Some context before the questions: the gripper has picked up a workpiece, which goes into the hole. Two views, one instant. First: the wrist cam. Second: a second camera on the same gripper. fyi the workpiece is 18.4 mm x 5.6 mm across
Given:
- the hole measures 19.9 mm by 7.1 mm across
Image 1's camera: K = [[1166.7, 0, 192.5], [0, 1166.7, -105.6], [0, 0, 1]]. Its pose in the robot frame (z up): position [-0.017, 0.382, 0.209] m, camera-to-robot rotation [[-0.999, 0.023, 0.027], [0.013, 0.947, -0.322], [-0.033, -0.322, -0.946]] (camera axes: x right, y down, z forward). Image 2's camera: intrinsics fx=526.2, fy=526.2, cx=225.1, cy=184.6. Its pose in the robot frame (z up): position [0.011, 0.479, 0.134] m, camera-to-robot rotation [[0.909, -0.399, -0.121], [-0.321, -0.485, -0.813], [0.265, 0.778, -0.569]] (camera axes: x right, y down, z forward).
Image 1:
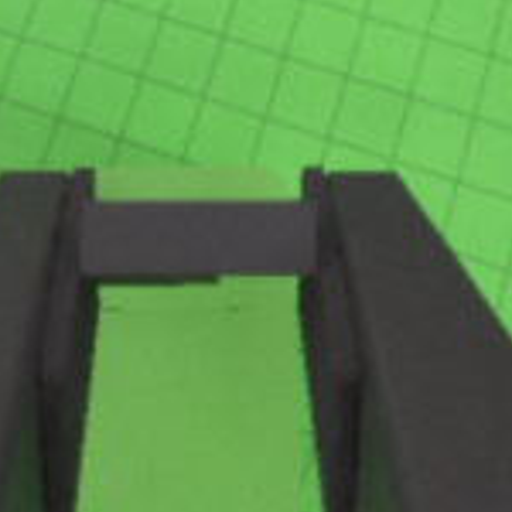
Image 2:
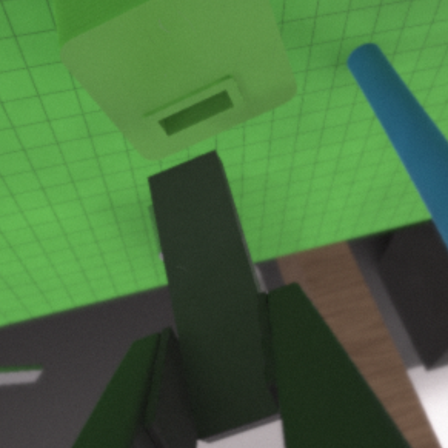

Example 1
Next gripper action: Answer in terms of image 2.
Shift the workpiece 0.71 cm right and 0.16 cm toward the camera. Then slide it straight in.
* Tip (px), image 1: x=197, y=253
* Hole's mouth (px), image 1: x=149, y=259
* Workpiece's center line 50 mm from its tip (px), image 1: x=198, y=242
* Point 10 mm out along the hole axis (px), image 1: x=144, y=257
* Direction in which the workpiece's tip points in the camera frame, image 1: [0.00, 0.31, 0.95]
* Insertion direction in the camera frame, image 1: [0.03, 0.32, 0.95]
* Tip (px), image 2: x=184, y=168
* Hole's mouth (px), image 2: x=196, y=113
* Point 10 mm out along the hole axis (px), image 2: x=205, y=141
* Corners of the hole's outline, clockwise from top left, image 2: x=157, y=121, x=226, y=89, x=234, y=106, x=168, y=136
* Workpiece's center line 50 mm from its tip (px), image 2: x=233, y=363
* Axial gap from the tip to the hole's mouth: 1.52 cm
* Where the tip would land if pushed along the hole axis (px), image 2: x=172, y=125
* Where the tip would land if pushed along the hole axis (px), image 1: x=201, y=257
